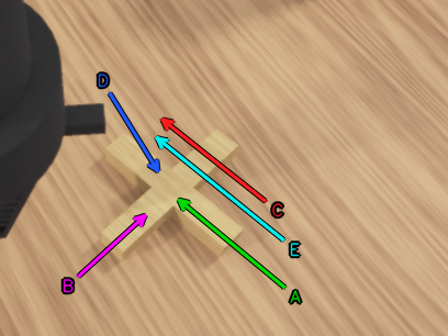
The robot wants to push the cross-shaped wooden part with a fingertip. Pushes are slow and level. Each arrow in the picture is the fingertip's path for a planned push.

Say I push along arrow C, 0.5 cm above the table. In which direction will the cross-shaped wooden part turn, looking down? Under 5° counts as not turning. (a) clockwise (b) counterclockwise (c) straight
b
